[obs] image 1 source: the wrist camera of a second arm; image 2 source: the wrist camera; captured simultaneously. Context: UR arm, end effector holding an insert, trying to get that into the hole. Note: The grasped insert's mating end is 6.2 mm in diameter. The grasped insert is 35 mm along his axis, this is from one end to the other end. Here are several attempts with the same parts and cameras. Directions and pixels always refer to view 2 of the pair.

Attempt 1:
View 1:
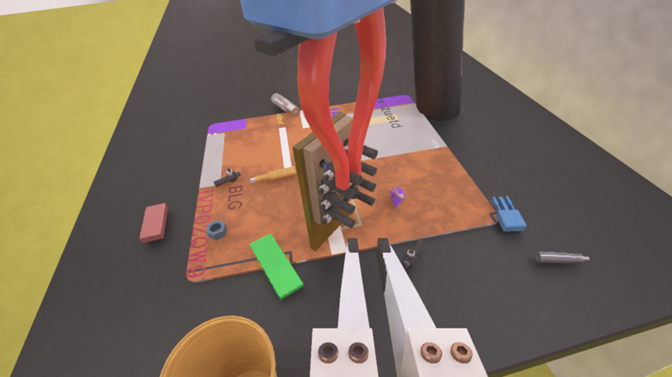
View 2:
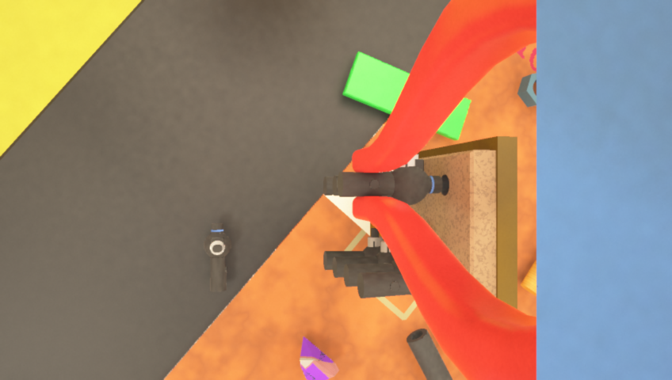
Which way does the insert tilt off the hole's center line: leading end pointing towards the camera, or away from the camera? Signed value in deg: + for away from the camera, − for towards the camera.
0
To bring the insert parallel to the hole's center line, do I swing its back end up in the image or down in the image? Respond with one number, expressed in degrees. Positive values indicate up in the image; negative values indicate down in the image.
0
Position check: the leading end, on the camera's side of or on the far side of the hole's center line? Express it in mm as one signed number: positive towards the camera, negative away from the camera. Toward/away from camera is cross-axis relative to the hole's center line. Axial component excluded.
-0.1
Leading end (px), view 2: (439, 184)
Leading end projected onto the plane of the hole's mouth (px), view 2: (444, 184)

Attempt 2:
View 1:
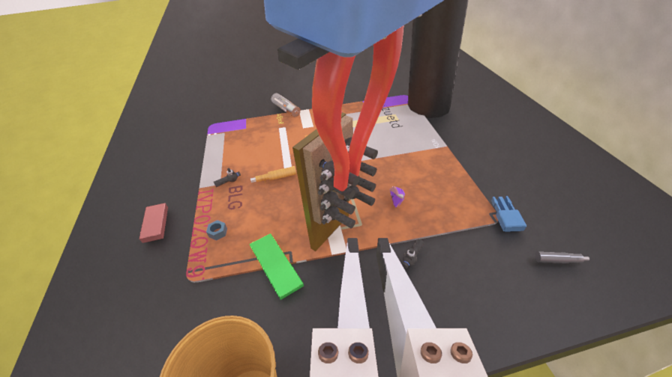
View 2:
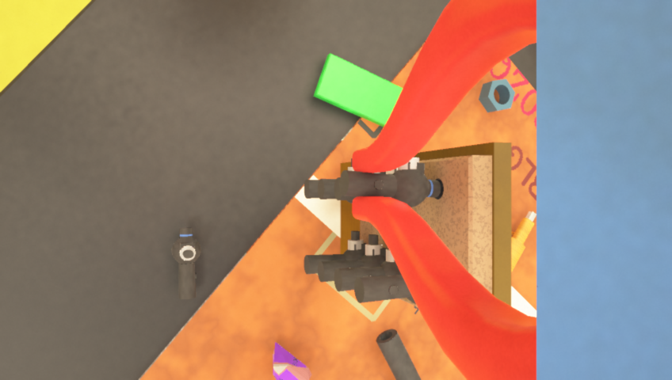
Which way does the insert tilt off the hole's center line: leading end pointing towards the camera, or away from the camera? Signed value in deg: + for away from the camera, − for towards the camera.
0
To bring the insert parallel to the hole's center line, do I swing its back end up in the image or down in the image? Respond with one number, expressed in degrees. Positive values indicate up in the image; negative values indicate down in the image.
-3
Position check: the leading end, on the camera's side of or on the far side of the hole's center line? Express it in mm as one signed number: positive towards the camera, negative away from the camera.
-0.3
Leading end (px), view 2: (436, 188)
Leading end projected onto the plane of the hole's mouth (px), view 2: (437, 188)
